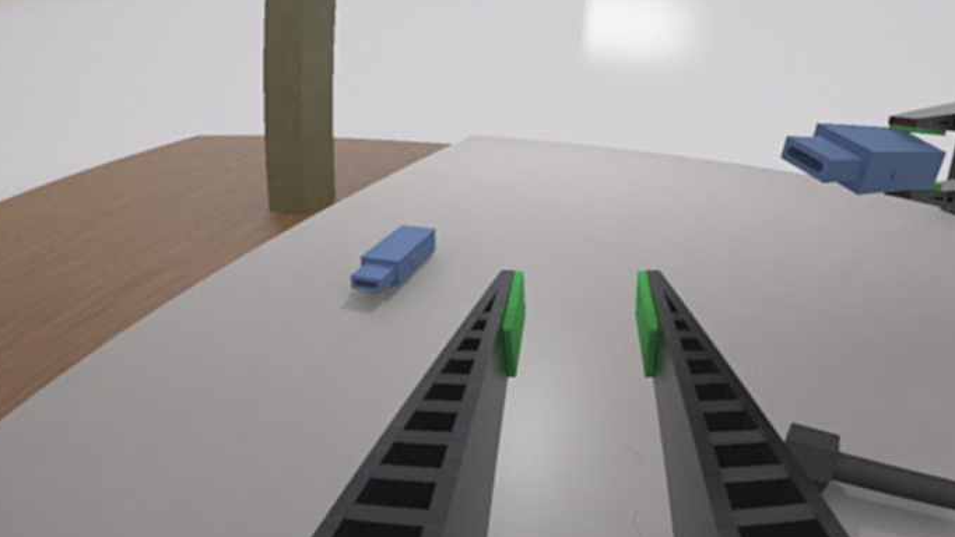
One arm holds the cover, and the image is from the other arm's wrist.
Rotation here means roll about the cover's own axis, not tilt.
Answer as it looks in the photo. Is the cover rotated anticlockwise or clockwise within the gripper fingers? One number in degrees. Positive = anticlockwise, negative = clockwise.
-18

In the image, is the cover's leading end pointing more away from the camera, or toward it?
Toward
